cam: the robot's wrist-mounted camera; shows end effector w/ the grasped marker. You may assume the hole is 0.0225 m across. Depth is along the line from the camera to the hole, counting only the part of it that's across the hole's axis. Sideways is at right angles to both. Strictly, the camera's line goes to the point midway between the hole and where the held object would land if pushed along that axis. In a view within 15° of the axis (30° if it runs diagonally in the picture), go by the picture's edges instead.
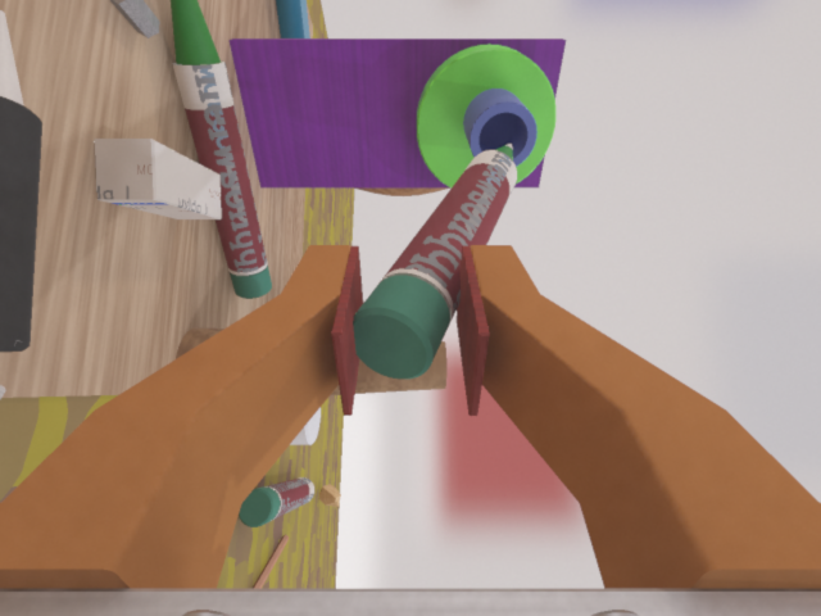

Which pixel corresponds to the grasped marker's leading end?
(509, 145)
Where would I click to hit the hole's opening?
(503, 138)
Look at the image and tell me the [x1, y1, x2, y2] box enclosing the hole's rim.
[479, 112, 527, 162]
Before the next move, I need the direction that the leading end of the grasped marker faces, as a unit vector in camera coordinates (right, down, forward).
[0.35, -0.57, 0.75]
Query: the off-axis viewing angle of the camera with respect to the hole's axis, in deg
19.2 deg
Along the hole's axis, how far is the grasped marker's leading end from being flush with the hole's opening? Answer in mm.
9.5 mm
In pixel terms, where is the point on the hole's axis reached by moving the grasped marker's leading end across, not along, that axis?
(506, 144)
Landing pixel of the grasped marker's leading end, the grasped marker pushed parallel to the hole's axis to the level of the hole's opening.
(506, 139)
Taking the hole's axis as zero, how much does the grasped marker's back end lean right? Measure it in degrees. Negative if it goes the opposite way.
-16.1
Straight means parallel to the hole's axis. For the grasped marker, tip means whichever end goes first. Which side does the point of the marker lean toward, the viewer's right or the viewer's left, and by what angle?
The viewer's right, 16.1°
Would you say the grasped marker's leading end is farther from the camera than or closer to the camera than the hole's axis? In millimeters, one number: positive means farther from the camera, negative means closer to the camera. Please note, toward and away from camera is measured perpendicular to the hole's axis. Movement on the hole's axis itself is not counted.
1.3
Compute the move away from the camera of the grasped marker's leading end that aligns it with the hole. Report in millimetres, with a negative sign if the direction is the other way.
-1.3
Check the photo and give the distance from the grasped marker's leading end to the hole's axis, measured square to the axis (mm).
1.5 mm
